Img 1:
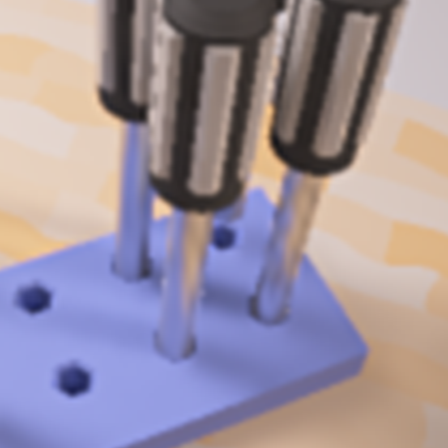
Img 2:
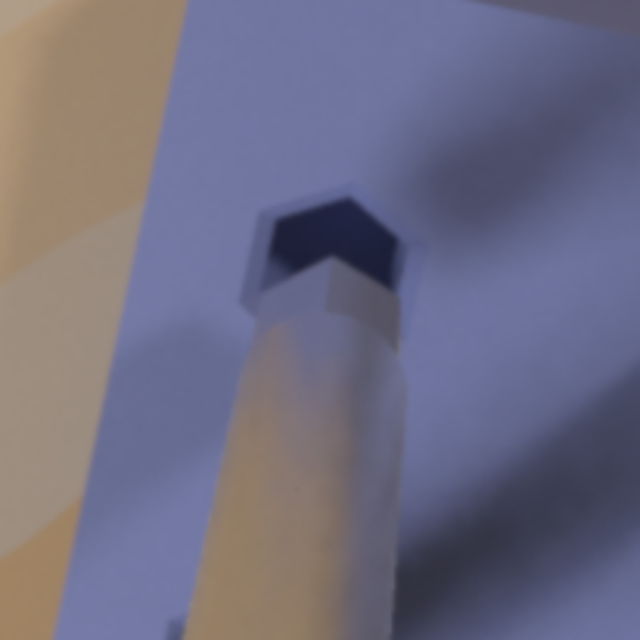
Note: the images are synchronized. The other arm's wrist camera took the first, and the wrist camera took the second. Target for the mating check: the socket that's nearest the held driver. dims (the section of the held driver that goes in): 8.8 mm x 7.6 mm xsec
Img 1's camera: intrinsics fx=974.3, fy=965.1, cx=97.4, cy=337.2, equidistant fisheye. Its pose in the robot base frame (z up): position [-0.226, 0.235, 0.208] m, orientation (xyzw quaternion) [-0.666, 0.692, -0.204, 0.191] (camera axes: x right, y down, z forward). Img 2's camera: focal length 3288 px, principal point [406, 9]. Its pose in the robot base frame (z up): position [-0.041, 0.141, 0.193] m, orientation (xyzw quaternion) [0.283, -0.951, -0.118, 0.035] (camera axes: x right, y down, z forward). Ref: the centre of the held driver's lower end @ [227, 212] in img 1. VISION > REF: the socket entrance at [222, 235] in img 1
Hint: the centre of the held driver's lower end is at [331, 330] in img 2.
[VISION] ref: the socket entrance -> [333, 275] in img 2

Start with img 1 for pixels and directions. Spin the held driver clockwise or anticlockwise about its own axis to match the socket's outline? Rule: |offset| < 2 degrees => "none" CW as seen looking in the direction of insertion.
Clockwise
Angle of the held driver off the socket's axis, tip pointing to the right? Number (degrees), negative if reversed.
0
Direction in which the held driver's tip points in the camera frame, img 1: [0.00, 0.56, 0.83]
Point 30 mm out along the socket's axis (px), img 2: [320, 474]
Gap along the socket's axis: 9 mm
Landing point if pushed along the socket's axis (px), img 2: [334, 276]
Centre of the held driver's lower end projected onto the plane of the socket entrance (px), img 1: [223, 235]
